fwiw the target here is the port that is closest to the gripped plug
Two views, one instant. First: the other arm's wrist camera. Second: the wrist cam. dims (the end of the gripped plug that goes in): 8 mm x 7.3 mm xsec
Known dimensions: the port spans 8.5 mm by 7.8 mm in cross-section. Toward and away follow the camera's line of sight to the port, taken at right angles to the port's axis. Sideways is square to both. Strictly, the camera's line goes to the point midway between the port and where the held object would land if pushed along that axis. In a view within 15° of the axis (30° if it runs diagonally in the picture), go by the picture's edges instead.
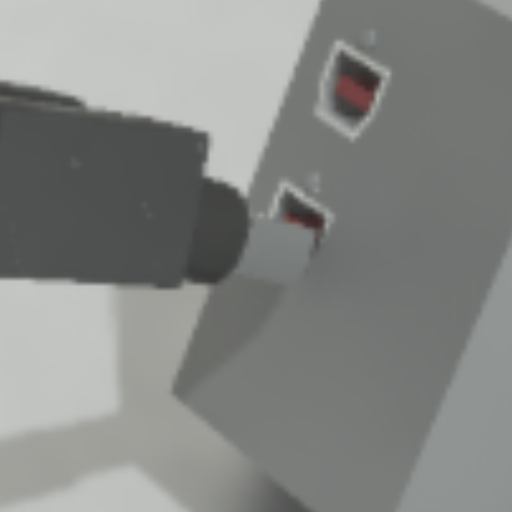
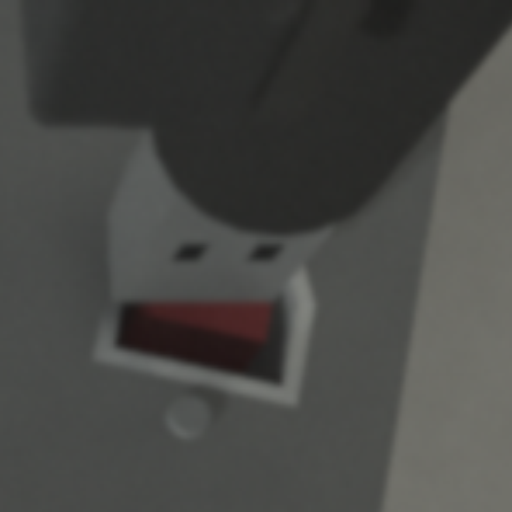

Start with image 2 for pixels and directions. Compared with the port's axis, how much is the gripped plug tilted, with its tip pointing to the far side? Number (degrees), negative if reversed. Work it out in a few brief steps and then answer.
If it were straight, the gripped plug would be seen about 36° from end-on
It's seen about 29° from end-on
Its tail end leans 36 - 29 = 7° to the near side, so its tip points to the far side
Answer: +7
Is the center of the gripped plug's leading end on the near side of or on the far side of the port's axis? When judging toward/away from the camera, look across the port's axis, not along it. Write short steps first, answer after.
Image 2: tip at (188, 231), port at (210, 299)
Image 1: tip at (287, 253), port at (294, 231)
Let g be the gap along the axis, d the offset away from image 2's camera, and s the offset to the right in image 2
s ≈ -2.6 mm
In image 2 it looks 2.2 mm out along the axis: 0.57 g + 0.82 d + 0.01 s = 2.2
In image 1 it looks 2.7 mm across the axis (down is positive): 0.79 d - 0.62 s = 2.7
Solving: g = 1.9 mm, d = 1.4 mm
Answer: far side
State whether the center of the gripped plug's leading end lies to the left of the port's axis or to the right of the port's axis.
left
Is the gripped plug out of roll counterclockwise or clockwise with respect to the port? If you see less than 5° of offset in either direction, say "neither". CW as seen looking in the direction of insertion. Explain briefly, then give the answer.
Across its tip, its midline runs from (107, 231) to (269, 231)
Matched to the port, that would run from (108, 212) to (268, 250)
So it's rolled about 14° counterclockwise
Answer: counterclockwise
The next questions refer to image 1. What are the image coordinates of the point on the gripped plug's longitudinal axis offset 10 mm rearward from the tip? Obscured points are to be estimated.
(228, 237)
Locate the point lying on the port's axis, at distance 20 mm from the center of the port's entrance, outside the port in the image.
(168, 217)
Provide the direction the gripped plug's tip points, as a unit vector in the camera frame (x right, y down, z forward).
[0.60, 0.16, 0.78]
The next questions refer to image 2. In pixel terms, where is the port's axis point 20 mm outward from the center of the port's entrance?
(360, 49)
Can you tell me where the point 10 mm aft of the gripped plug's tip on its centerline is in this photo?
(254, 133)
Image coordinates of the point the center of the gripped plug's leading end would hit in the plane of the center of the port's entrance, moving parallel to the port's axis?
(176, 253)
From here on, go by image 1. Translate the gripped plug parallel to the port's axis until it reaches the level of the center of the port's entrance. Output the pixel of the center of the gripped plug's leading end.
(298, 254)
